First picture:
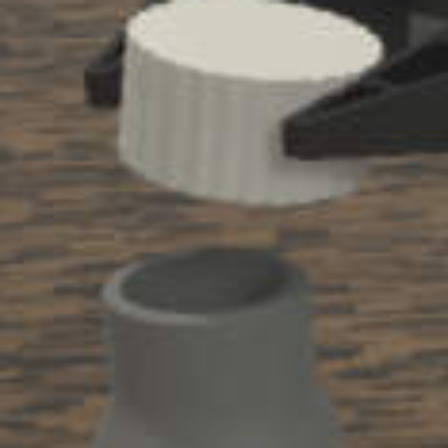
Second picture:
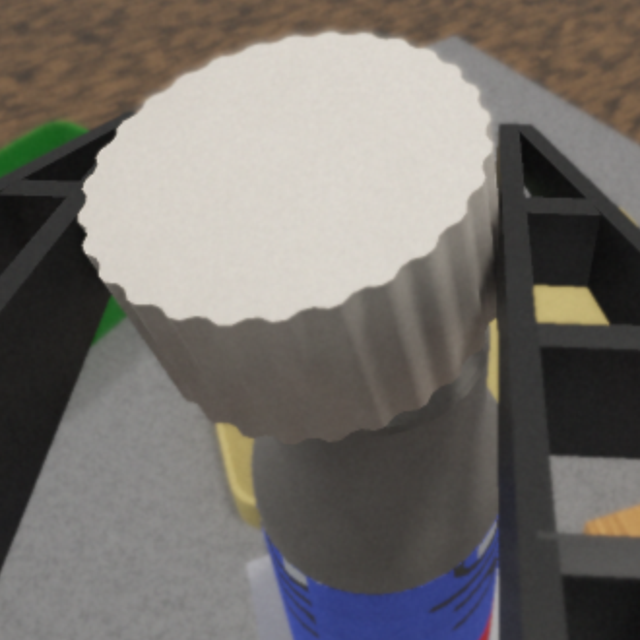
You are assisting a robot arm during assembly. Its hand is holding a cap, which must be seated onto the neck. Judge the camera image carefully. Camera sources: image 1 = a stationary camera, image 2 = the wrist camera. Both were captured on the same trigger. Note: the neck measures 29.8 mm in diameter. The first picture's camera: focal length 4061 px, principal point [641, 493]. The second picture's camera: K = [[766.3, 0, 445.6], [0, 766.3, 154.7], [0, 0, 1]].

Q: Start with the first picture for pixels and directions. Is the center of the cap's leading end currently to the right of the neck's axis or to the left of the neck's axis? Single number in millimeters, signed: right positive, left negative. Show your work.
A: Lower end at [245, 159], neck at [205, 282]
Gap along the axis ≈ 16.9 mm
Pushed straight on, it lands at [254, 270]
Its miss has a component of 50.5 px right
Scale that way ≈ 6.98 px/mm
Offset = 50.5 / 6.98 = 7.2 mm
=> 7.2
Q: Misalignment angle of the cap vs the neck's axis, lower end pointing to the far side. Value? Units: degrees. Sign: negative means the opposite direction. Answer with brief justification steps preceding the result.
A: Lower end at [245, 159]
10 mm back along its center line: [251, 92]
If it were straight, that would be at [240, 92]
The difference has a component of 0.5 px to the near side
At about 2.19 px/mm, that's 0.5 / 2.19 = 0.2 mm
Its top leans asin(0.2 / 10) = 1° that way, so its lower end points to the far side
=> 1
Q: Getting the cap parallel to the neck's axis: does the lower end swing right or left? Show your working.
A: Lower end at [245, 159]
10 mm back along its center line: [251, 92]
If it were straight, that would be at [240, 92]
The difference has a component of 11.1 px right
At about 7.09 px/mm, that's 11.1 / 7.09 = 1.6 mm
Its top leans asin(1.6 / 10) = 9° that way, so its lower end points left
=> right
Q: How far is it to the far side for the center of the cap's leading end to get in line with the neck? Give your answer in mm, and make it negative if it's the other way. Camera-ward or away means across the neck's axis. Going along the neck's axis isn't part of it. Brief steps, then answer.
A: The first picture: lower end at [245, 159], neck at [205, 282]
The second picture: lower end at [332, 277], neck at [372, 327]
Let g be the gap along the axis, d the offset away from the first picture's camera, and s the offset to the right in the first picture
s ≈ 7.2 mm
In the first picture it looks 17.0 mm out along the axis: 0.94 g + 0.35 d = 17.0
In the second picture it looks 5.4 mm out along the axis: 0.64 g - 0.61 d - 0.47 s = 5.4
Solving: g = 16.9 mm, d = 3.3 mm
=> -3.3
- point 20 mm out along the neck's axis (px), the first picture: [193, 150]
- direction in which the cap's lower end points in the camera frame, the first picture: [-0.12, 0.91, 0.41]
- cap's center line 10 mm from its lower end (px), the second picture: [309, 213]
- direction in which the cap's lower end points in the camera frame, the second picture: [0.12, 0.72, 0.68]
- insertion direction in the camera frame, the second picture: [-0.01, 0.79, 0.61]
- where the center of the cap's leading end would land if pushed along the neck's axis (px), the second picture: [343, 377]
